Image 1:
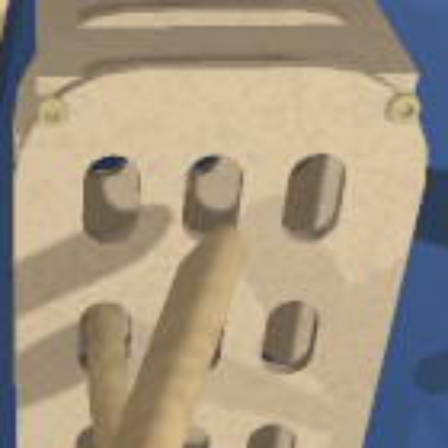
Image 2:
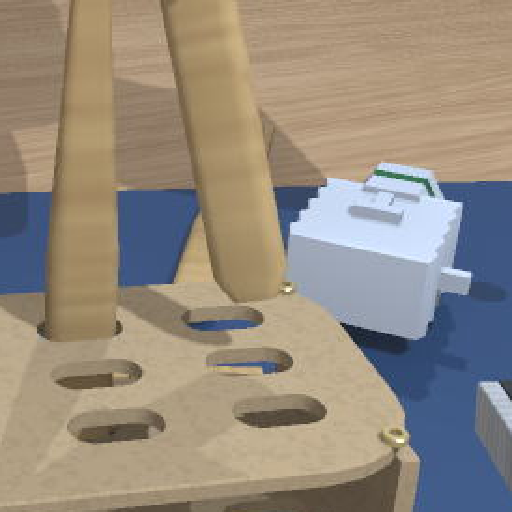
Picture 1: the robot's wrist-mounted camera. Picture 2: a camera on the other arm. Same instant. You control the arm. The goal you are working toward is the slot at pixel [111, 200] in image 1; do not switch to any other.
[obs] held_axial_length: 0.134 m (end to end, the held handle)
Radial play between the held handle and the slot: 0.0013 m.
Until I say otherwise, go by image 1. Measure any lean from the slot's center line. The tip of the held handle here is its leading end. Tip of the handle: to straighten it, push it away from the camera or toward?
Away
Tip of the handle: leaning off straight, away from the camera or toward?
Toward
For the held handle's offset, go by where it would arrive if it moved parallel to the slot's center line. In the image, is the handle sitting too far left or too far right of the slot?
Right
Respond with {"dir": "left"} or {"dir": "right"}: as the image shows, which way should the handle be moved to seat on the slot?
{"dir": "left"}
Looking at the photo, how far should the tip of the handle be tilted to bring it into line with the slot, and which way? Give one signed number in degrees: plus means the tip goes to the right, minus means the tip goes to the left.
-21°
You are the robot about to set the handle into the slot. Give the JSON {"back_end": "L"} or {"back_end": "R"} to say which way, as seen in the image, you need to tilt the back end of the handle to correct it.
{"back_end": "R"}
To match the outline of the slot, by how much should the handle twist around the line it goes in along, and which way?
Anticlockwise, 31°.
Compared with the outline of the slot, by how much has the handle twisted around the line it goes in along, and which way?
Clockwise, 31°.
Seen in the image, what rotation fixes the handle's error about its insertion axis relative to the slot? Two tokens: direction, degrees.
anticlockwise 31
